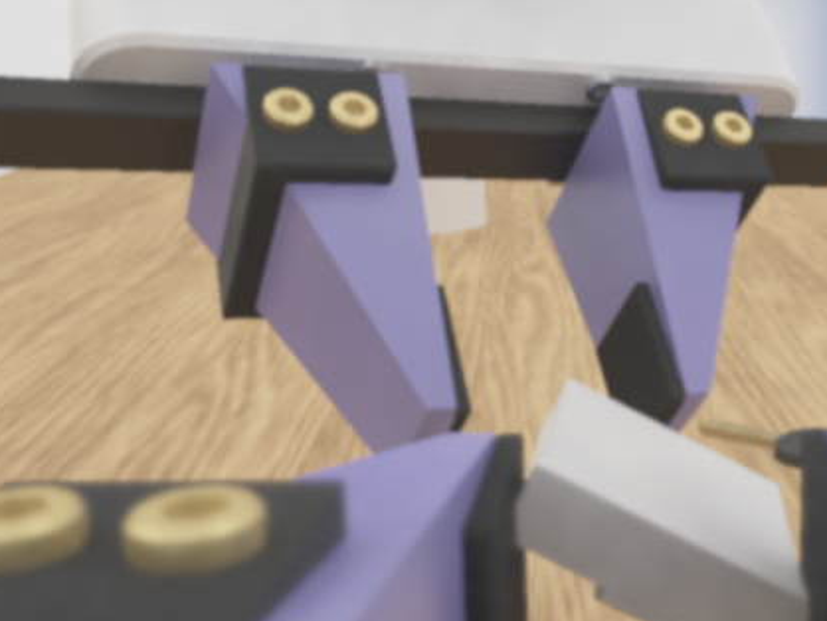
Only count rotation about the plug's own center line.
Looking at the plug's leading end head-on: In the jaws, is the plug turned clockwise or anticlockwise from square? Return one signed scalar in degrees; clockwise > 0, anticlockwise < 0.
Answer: -28.4

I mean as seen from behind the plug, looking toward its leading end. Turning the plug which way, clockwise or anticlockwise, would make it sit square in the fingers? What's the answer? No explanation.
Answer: anticlockwise

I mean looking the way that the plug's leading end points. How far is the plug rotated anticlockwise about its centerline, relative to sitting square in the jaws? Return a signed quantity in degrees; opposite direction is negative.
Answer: -28.4
